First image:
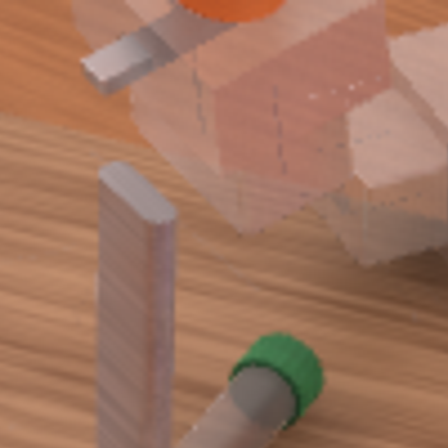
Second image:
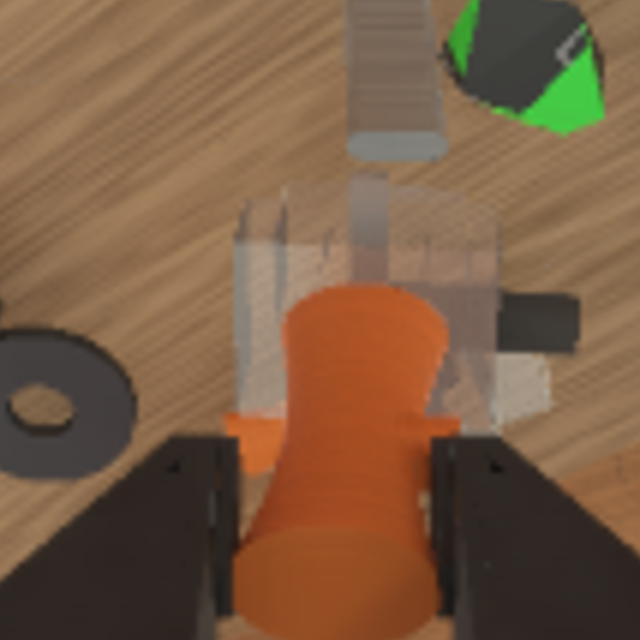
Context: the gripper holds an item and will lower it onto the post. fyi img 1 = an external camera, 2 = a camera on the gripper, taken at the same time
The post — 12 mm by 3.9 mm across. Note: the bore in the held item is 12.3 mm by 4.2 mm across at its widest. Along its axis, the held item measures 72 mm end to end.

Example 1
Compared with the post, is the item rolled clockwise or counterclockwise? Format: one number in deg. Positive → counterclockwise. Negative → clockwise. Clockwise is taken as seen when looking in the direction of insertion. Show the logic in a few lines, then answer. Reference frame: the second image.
Across its leading end, its midline runs from (286, 234) to (468, 241)
Matched to the post, that would run from (286, 234) to (468, 241)
So it's rolled about 0°
So: 0

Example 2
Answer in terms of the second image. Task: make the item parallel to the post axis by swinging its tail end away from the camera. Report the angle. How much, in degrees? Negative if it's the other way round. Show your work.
If it were straight, the item would be seen about 34° from end-on
It's seen about 24° from end-on
Its tail end leans 34 - 24 = 10° toward the camera, so its leading end points away from the camera
So: 10

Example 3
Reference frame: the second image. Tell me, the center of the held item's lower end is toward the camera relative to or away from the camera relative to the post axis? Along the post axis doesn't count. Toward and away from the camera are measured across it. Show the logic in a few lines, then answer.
The second image: leading end at (377, 237), post at (397, 146)
The first image: leading end at (243, 150), post at (137, 192)
Let g be the gap along the axis, d the offset away from the second image's camera, and s the offset to the right in the second image
s ≈ -3.0 mm
In the second image it looks 11.0 mm out along the axis: 0.51 g + 0.86 d + 0.01 s = 11.0
In the first image it looks 4.5 mm out along the axis: 0.81 g + 0.36 d + 0.47 s = 4.5
Solving: g = 2.2 mm, d = 11.5 mm
So: away

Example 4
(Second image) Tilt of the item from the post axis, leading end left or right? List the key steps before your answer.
Leading end at (377, 237)
50 mm back along its center line: (350, 451)
If it were straight, that would be at (387, 528)
The difference has a component of 33.0 px left
At about 10.48 px/mm, that's 33.0 / 10.48 = 3.1 mm
Its tail end leans asin(3.1 / 50) = 4° that way, so its leading end points right
So: right

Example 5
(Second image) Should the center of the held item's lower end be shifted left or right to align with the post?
right
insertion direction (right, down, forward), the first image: [0.01, 0.70, 0.72]
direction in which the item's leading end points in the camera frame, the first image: [0.13, 0.57, 0.81]
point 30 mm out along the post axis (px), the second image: (406, 295)
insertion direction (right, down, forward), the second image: [0.00, -0.69, 0.72]
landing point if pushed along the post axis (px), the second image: (376, 228)
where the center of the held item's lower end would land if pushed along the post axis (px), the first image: (242, 167)

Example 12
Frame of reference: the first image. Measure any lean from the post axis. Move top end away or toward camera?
away
